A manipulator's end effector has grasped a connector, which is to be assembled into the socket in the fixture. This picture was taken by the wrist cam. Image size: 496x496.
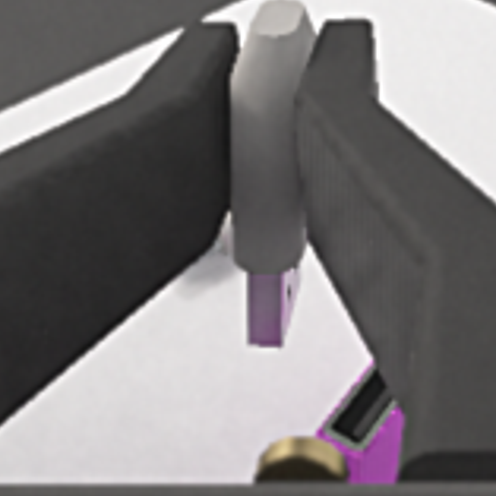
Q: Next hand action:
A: Swing the connector's back end 6 degrees to the left and 4 degrees nearer to the camera, pivoting on its tip. Roll it 28 degrees clockwise, as seen from its back end. Shift the connector 1.11 cm to the right and 0.73 cm nearer to the camera. Then slide it straight in.

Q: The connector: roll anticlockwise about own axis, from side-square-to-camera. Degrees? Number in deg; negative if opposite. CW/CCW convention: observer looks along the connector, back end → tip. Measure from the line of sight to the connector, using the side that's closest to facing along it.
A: -12
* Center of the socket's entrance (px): (372,399)
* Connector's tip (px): (275,313)
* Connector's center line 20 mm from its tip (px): (276,179)
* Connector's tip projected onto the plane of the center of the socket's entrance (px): (281,368)
